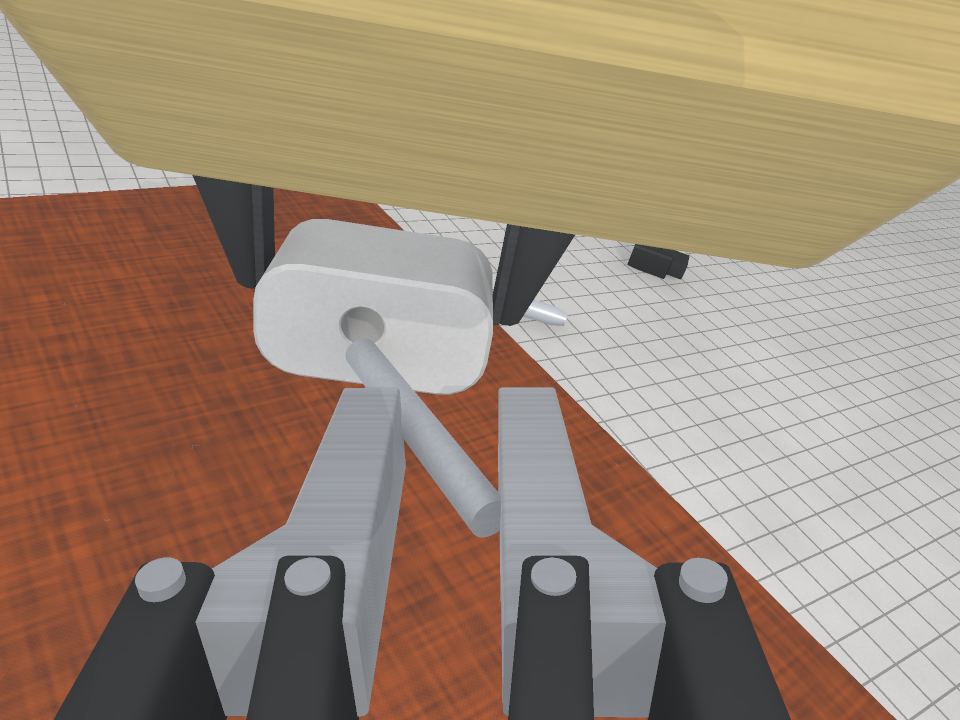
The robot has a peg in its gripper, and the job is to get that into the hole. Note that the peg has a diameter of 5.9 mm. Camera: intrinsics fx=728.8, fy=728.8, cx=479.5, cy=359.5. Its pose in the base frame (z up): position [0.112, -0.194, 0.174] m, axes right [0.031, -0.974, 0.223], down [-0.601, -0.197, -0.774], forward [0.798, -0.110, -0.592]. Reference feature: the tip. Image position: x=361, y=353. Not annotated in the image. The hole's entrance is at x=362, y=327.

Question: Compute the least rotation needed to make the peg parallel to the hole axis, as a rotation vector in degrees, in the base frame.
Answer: [-3, -6, -28]

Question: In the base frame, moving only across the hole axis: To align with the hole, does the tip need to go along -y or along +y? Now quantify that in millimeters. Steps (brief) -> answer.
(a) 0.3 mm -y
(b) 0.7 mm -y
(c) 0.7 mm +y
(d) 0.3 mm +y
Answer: Move right ≈ -1.1 mm, along [-0.01, -0.99, -0.10]
Move farther from the camera ≈ -4.2 mm, along [-0.10, 0.10, -0.99]
y: -1.1 × -0.99 + -4.2 × 0.1 = 0.7 mm
Final answer: c

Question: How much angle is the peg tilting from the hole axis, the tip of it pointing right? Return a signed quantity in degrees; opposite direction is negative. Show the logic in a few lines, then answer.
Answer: Tip at x=361, y=353
30 mm back along its center line: x=433, y=445
If it were straight, that would be at x=330, y=460
The difference has a component of 95.5 px right
At about 6.9 px/mm, that's 95.5 / 6.9 = 13.8 mm
Its tail end leans asin(13.8 / 30) = 27° that way, so its tip points left
Final answer: -27

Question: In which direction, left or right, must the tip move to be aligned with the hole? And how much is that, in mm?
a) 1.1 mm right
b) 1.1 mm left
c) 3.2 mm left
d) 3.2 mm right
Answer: b

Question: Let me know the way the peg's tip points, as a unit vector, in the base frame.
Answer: [0.86, 0.47, -0.19]

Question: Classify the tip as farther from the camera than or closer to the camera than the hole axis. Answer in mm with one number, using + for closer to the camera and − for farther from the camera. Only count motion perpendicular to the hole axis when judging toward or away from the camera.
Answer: -4.2

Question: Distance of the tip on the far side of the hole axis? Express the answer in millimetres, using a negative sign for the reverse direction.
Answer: 4.2

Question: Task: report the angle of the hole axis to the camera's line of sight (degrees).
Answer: 30

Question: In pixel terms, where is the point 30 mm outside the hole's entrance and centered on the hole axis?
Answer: x=331, y=429

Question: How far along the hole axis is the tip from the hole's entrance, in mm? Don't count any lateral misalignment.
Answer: 1.6 mm

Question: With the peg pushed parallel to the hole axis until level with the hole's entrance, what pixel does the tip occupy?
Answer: x=362, y=348

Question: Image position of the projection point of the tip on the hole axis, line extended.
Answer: x=361, y=331
